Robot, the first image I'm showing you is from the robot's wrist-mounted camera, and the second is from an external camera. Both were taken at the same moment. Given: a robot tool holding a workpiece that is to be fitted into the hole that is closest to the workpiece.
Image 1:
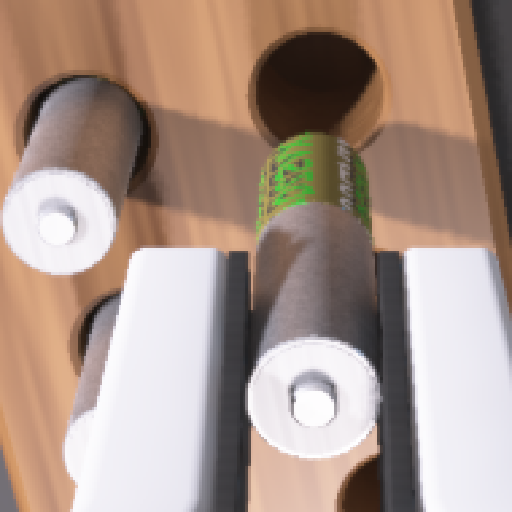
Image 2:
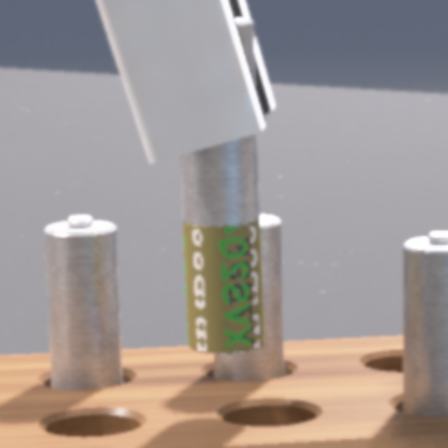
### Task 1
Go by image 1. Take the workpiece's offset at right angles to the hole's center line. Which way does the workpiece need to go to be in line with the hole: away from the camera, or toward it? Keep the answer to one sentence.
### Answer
It needs to go toward the camera.

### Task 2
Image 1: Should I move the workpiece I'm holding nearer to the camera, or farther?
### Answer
I should move it nearer.
